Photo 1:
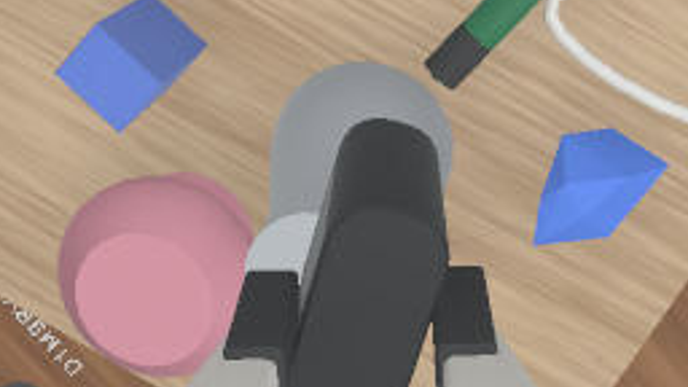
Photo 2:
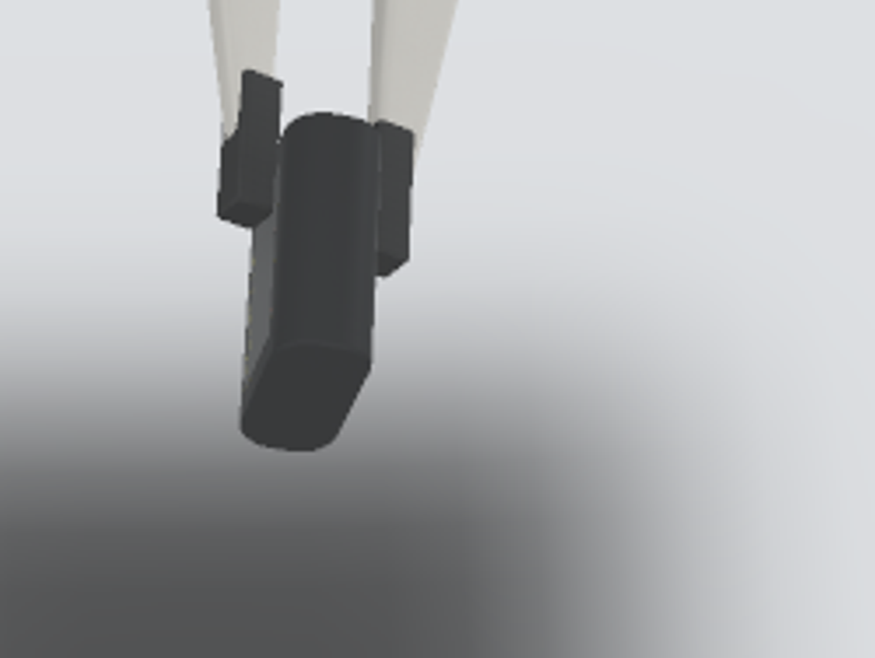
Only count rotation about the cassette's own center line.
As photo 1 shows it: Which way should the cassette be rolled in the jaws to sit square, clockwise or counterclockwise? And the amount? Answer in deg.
counterclockwise, 18°
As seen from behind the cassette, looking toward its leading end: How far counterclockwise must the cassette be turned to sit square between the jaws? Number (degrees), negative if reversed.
18
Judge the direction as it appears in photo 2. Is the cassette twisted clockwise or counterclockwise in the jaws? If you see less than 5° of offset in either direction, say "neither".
counterclockwise
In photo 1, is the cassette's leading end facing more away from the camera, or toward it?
away
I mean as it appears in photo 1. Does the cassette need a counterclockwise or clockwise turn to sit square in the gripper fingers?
counterclockwise
